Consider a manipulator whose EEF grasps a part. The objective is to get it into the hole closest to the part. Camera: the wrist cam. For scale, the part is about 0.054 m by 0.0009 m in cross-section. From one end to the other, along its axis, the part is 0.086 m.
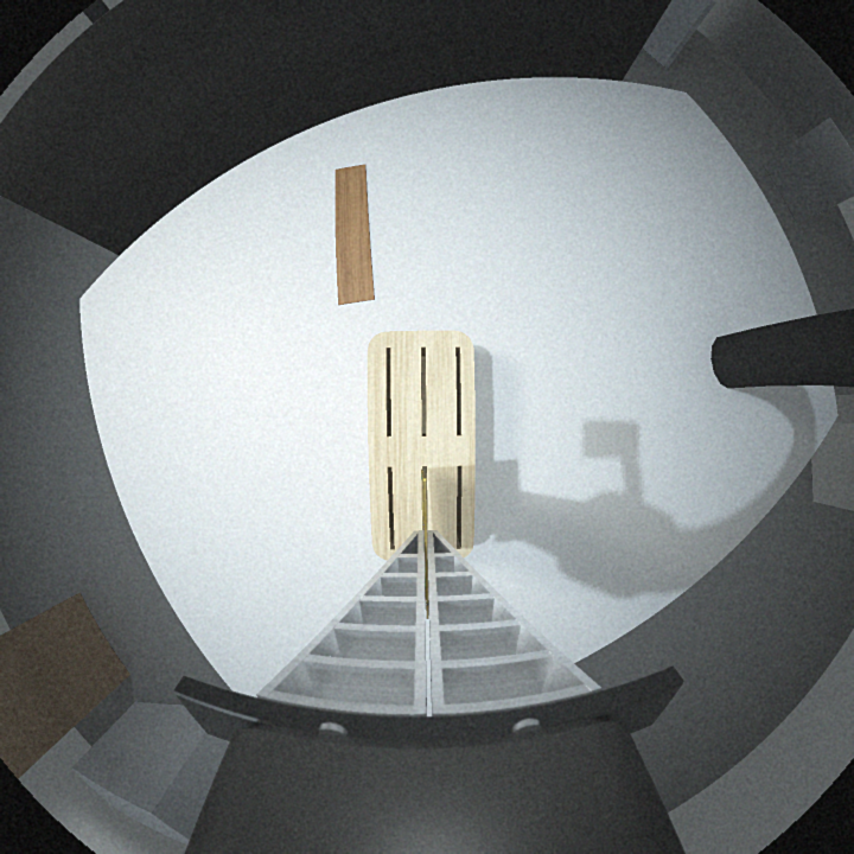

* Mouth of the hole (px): [425, 509]
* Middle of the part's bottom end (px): [422, 513]
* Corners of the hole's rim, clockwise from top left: [422, 466], [427, 466], [427, 549], [423, 549]
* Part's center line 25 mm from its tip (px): [423, 521]
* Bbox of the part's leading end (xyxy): [421, 471, 424, 553]
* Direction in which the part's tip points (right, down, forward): [-0.03, 0.08, 1.00]

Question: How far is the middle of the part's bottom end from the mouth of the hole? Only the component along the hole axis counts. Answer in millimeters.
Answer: Unclear from this far: about 8 to 30 mm. A closer look would help.
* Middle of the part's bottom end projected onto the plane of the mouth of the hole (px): [422, 508]

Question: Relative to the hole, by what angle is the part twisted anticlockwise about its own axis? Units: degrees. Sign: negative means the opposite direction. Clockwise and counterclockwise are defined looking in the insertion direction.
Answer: 0

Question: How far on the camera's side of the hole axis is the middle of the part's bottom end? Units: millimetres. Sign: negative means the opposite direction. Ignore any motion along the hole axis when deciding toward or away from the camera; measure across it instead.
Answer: 1

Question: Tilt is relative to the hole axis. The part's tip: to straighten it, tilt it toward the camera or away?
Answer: Toward, by 7°.
